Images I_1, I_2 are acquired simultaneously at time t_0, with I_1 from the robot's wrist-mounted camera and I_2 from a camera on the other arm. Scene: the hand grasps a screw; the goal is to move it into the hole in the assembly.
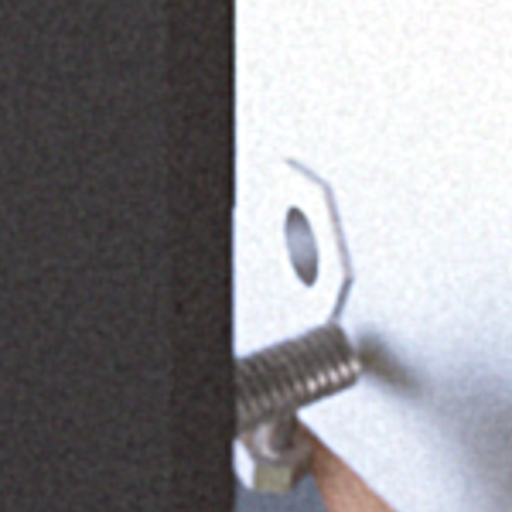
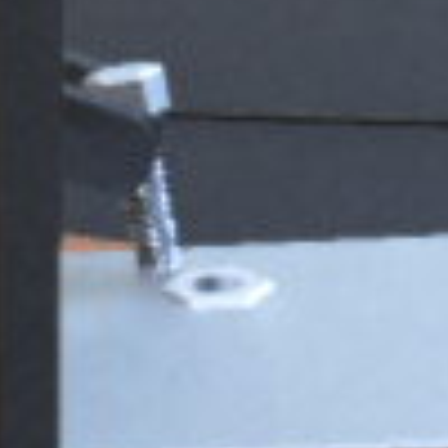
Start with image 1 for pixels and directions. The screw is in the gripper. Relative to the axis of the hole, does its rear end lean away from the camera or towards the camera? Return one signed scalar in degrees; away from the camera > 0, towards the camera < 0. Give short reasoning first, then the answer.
If it were straight, the screw would be seen about 66° from end-on
It's seen about 62° from end-on
Its rear end leans 66 - 62 = 4° towards the camera, so its tip points away from the camera
Answer: -4
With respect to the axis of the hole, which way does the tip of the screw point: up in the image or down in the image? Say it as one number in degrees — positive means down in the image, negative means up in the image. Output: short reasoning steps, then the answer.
Tip at (340,352)
10 mm back along its center line: (227,398)
If it were straight, that would be at (218,382)
The difference has a component of 16.8 px down in the image
At about 13.76 px/mm, that's 16.8 / 13.76 = 1.2 mm
Its rear end leans asin(1.2 / 10) = 7° that way, so its tip points up in the image
Answer: -7
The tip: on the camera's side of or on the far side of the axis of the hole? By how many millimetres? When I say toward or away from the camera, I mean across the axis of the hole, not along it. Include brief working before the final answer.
Image 1: tip at (340,352), hole at (301,246)
Image 2: tip at (158,266), hole at (216,284)
Let g be the gap along the axis, d the offset away from image 1's camera, and s the offset downward in image 1
s ≈ 8.6 mm
In image 1 it looks -1.2 mm out along the axis: 0.92 g + 0.4 d - 0.01 s = -1.2
In image 2 it looks -7.5 mm across the axis (right is positive): 0.88 d - 0.48 s = -7.5
Solving: g = 0.5 mm, d = -3.8 mm
Answer: Camera's side, 3.8 mm
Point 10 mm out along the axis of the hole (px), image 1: (181,272)
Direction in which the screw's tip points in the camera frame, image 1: [0.85, -0.36, 0.38]
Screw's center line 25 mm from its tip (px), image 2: (123,83)
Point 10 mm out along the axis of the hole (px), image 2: (212,210)
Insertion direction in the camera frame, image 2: [0.07, 0.98, 0.21]
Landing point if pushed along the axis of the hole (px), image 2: (158,270)
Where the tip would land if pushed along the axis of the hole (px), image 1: (346,350)
